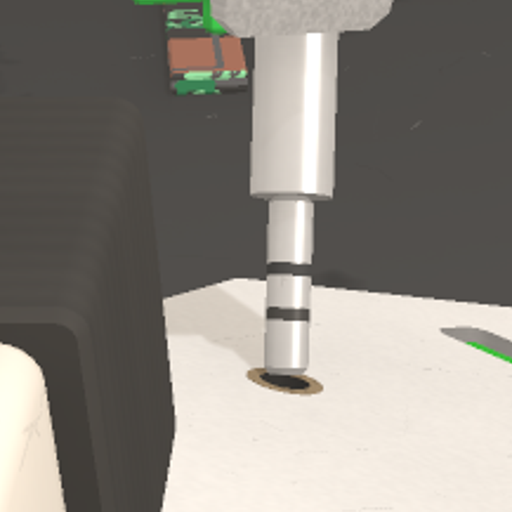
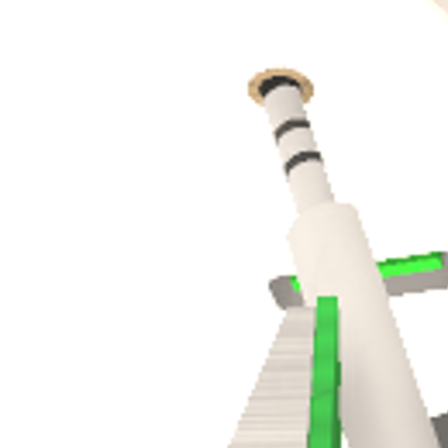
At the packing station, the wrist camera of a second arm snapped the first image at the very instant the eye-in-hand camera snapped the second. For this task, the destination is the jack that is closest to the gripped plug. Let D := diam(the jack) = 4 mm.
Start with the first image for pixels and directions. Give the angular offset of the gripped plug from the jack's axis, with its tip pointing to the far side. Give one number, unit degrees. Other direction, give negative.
-16
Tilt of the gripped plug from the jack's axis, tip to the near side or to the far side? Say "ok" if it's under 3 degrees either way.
Near side
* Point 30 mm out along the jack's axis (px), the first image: (362, 1)
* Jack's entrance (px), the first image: (284, 381)
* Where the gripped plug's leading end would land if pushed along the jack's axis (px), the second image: (280, 89)
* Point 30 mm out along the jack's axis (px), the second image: (254, 423)
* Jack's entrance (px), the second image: (280, 89)
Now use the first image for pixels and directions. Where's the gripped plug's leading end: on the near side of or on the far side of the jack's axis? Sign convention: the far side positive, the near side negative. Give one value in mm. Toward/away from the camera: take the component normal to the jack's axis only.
0.0
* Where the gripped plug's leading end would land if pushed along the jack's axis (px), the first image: (284, 381)
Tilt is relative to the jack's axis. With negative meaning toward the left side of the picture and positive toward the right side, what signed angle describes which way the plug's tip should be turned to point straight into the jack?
-10°
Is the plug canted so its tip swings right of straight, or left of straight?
Right
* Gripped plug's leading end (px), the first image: (285, 374)
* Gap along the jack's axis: 0.5 mm
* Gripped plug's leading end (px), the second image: (280, 94)
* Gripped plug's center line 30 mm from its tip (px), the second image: (381, 408)
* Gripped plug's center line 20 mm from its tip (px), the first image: (294, 120)
